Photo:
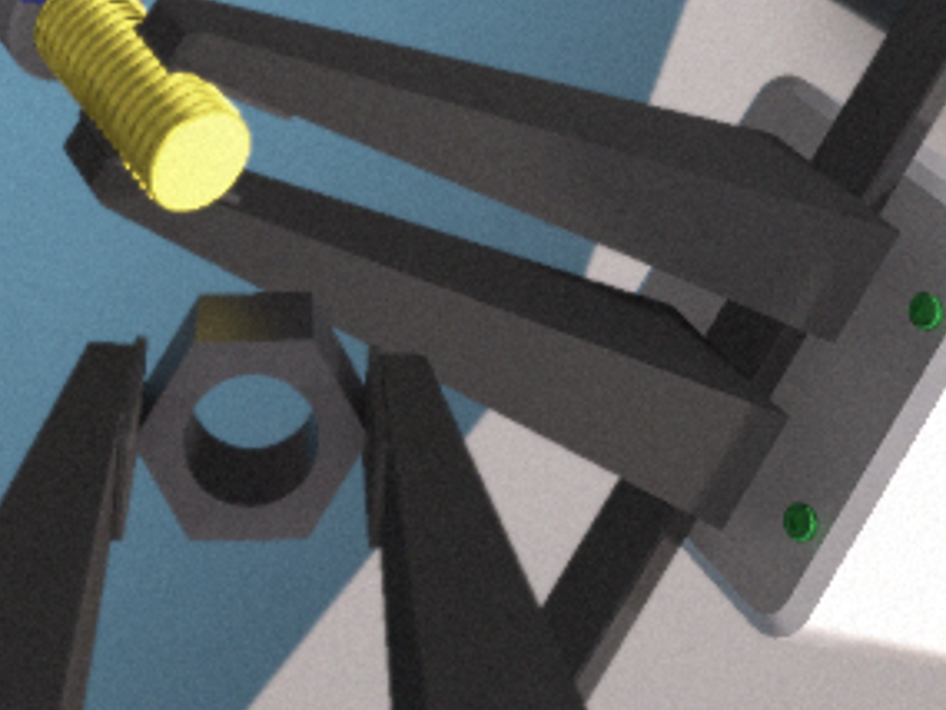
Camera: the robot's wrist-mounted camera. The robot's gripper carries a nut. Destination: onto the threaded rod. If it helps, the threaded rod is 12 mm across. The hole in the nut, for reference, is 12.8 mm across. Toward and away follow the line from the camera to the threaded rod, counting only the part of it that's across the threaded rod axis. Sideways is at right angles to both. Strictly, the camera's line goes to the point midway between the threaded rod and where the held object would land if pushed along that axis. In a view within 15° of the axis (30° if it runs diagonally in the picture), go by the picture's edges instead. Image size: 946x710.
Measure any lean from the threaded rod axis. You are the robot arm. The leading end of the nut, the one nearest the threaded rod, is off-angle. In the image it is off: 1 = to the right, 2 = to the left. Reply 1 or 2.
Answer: 1
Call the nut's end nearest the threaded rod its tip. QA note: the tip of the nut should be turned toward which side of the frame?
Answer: Left
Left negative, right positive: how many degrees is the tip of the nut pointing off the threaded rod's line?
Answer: 17°
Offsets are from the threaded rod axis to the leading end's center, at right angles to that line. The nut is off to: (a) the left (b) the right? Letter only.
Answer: a
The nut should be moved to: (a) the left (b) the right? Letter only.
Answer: b
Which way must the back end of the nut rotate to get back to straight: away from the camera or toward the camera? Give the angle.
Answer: Away from the camera, 31°
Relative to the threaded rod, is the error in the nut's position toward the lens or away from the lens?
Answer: Away from the lens
